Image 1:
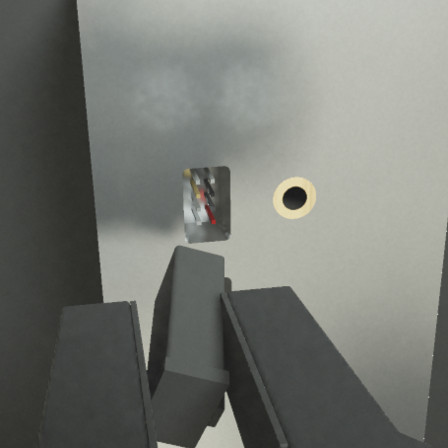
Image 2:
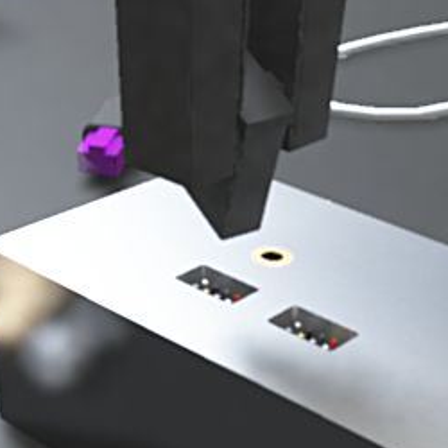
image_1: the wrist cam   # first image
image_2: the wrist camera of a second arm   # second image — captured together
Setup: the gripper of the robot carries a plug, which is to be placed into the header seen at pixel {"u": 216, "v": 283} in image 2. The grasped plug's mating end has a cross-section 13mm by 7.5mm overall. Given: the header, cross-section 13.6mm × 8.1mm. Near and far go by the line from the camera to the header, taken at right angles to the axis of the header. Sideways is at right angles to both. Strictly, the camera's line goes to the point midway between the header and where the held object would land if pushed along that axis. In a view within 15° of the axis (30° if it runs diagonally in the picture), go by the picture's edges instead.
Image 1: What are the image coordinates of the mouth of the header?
(207, 205)

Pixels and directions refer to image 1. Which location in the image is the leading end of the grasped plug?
(188, 279)

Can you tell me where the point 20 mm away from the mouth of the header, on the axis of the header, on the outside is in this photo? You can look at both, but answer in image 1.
(229, 253)

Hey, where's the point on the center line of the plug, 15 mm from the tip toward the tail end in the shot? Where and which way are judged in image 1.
(183, 357)

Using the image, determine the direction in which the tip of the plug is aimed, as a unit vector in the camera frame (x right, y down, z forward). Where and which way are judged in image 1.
[0.08, -0.63, 0.77]

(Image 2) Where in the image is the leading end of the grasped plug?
(221, 209)

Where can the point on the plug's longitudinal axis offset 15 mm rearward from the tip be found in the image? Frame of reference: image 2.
(236, 133)

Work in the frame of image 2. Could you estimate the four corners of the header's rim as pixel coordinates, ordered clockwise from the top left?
(171, 277), (203, 263), (261, 289), (231, 305)

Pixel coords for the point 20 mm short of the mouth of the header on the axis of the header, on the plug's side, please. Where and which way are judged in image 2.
(222, 173)

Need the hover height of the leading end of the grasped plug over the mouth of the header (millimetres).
17.2

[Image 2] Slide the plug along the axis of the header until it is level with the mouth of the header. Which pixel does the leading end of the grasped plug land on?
(216, 305)

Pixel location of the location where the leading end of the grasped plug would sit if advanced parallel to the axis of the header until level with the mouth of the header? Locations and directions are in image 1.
(174, 235)

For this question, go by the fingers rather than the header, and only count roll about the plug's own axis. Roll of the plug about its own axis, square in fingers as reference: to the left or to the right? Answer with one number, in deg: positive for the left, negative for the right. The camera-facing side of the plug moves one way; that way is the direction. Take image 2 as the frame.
+16

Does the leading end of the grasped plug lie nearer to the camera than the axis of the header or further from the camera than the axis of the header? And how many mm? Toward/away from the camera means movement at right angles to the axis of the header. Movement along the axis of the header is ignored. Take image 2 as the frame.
7.7 mm nearer

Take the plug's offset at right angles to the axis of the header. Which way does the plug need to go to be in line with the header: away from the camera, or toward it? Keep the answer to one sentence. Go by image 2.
It needs to go away from the camera.

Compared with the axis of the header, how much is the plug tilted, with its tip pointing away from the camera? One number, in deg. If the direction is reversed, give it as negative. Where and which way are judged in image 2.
+20

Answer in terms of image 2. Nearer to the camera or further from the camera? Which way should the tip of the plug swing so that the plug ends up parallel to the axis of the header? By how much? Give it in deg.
20° nearer

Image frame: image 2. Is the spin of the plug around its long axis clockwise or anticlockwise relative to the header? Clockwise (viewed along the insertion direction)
clockwise

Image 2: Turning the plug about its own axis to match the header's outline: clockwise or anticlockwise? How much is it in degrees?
18° anticlockwise
